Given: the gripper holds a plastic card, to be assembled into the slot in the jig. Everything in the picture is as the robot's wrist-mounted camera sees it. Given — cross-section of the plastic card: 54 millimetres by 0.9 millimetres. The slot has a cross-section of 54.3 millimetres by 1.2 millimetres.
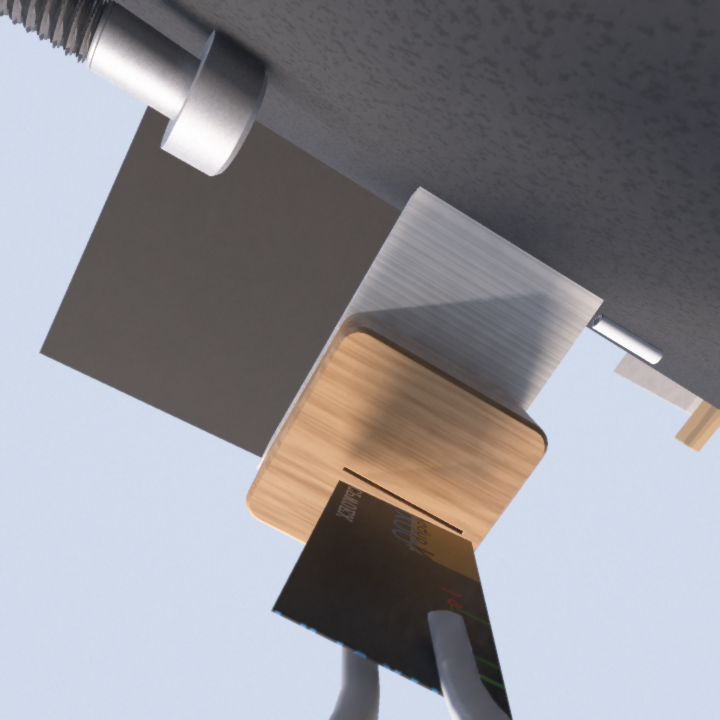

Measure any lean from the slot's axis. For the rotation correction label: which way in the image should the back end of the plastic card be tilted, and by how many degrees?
Right, 5°
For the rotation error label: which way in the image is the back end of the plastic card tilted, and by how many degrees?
Left, 5°
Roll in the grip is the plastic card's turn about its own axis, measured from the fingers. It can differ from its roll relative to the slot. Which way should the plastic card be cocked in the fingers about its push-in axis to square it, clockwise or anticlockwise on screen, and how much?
anticlockwise, 25°
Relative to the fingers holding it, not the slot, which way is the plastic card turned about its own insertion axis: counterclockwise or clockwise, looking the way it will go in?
Clockwise
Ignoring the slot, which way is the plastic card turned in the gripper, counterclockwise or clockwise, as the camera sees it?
It's turned clockwise in the gripper.
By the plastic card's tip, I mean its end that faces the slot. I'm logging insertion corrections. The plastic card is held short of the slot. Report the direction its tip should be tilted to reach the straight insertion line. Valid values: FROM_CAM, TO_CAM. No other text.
TO_CAM
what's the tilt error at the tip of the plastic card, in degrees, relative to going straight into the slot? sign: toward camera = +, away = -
-10°
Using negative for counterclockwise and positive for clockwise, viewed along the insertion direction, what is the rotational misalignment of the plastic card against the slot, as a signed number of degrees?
-7°
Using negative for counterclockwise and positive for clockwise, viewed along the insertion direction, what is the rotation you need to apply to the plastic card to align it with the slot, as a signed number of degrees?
+7°
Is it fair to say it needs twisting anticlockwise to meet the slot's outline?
No
